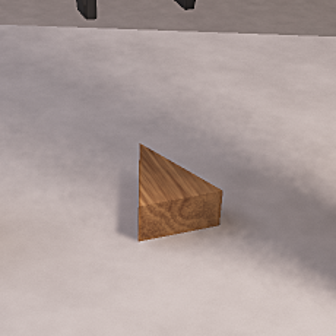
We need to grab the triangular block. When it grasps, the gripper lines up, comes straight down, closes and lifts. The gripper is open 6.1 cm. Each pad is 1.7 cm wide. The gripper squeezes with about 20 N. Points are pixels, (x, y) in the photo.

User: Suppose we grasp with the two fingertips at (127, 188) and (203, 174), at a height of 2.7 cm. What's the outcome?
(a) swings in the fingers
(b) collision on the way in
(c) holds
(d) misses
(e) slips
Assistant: c
